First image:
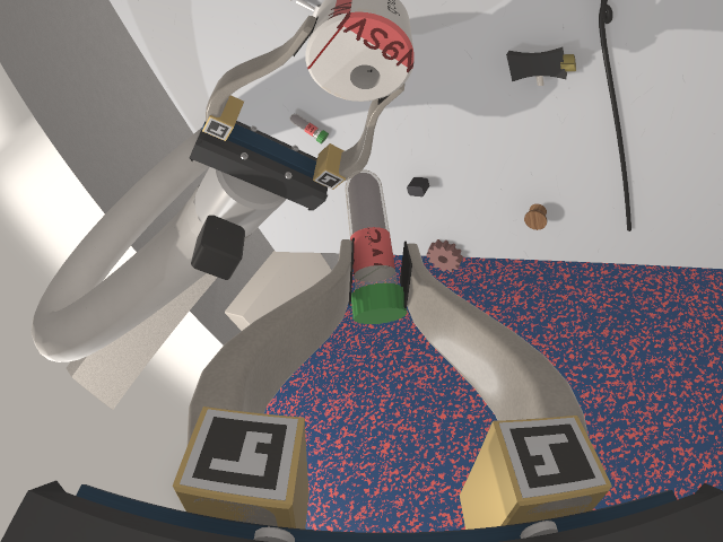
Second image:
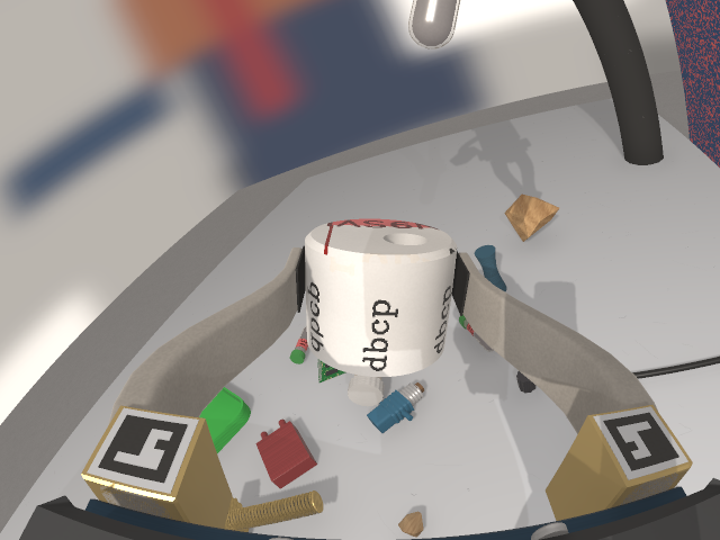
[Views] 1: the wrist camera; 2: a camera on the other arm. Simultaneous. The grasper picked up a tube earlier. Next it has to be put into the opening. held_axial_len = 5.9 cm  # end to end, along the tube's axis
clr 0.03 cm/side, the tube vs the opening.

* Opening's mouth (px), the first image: (365, 77)
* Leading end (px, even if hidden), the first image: (361, 174)
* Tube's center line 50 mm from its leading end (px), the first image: (377, 290)
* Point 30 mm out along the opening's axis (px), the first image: (363, 113)
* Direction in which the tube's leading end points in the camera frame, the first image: [-0.10, -0.91, 0.40]
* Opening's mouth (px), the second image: (405, 239)
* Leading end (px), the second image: (427, 47)
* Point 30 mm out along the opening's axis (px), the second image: (410, 149)
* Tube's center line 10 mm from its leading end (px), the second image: (433, 19)
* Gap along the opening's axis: 63.2 mm
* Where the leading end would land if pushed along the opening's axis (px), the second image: (417, 242)
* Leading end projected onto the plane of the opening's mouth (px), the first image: (366, 85)
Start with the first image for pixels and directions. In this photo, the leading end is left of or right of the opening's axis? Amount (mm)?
Right, 0.8 mm
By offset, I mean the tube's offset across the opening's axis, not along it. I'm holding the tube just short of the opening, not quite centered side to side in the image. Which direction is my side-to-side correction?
Leftward.
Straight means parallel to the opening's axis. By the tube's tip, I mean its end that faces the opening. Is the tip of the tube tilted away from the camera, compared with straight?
No
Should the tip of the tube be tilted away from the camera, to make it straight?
Yes
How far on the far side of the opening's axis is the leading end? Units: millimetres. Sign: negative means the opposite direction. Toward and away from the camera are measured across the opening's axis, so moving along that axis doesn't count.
4.9
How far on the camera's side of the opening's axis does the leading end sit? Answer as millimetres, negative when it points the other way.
-4.9
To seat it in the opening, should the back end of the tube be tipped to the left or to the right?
left
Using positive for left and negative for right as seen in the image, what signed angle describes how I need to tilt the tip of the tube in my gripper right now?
-8°
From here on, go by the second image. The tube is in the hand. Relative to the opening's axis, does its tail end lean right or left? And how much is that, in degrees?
Right, 9°
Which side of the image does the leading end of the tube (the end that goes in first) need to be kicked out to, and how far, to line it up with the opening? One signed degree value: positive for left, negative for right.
-9°
